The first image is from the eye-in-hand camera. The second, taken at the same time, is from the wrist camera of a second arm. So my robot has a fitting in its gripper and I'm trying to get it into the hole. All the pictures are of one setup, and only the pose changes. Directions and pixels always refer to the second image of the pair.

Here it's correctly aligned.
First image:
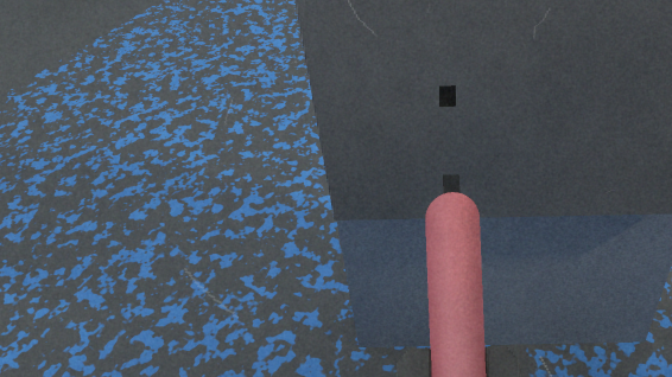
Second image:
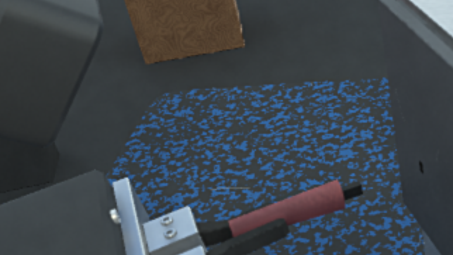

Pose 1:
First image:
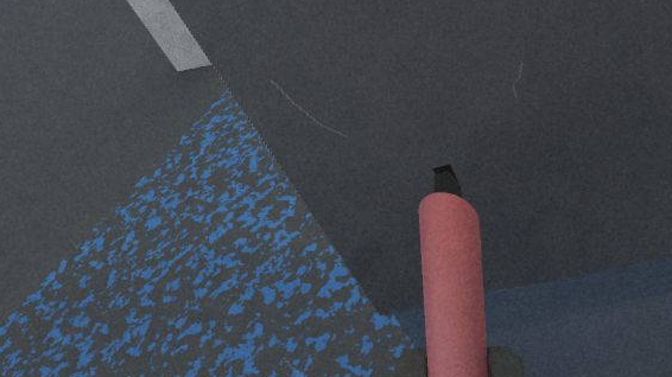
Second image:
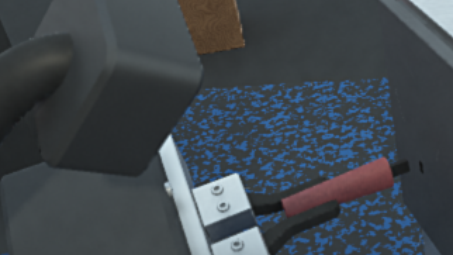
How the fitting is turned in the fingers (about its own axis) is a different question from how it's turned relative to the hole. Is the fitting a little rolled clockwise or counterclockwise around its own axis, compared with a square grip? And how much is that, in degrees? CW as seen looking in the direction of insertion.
27° counterclockwise
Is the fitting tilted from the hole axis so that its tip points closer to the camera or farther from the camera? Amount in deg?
1° closer
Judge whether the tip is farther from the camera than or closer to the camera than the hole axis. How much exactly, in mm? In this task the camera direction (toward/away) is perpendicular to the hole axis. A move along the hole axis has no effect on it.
4 mm closer

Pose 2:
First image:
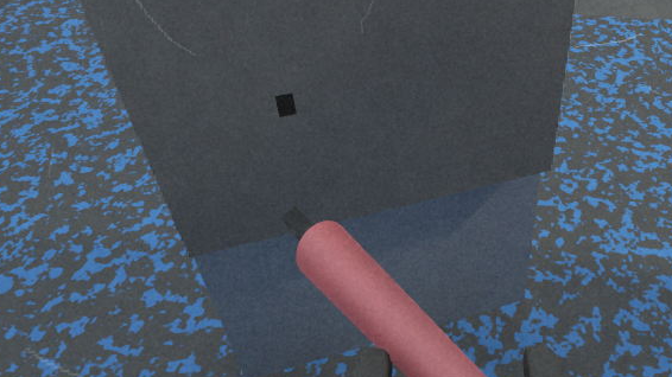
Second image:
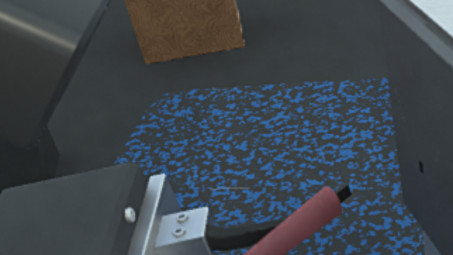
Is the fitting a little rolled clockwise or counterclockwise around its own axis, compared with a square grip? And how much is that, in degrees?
11° counterclockwise
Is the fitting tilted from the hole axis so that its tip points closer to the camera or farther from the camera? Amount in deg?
21° farther
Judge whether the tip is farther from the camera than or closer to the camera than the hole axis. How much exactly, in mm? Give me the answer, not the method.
2 mm farther

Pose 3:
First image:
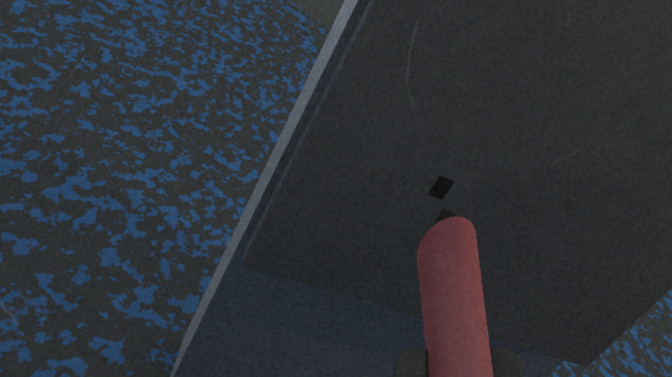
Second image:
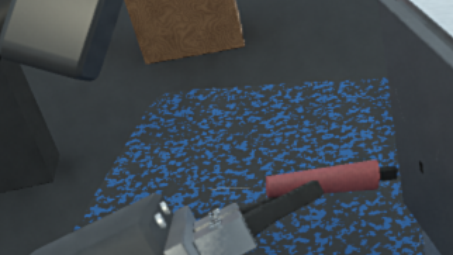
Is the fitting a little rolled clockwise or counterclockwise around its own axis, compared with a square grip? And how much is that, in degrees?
30° clockwise
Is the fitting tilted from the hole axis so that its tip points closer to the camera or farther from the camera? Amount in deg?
2° farther

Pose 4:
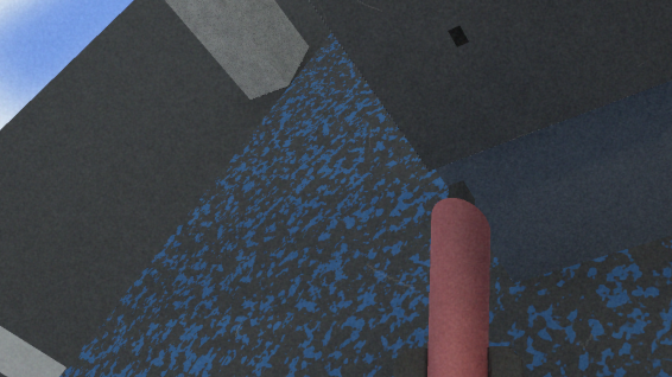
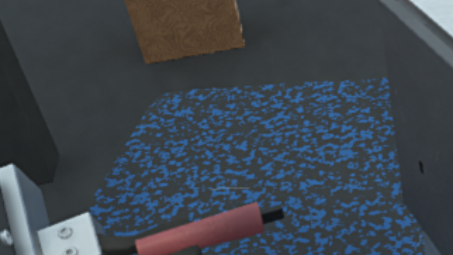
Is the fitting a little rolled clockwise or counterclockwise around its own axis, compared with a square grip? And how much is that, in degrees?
26° counterclockwise
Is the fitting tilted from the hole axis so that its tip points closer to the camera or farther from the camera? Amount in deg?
1° farther
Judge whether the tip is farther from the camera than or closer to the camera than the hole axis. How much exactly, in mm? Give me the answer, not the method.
1 mm closer
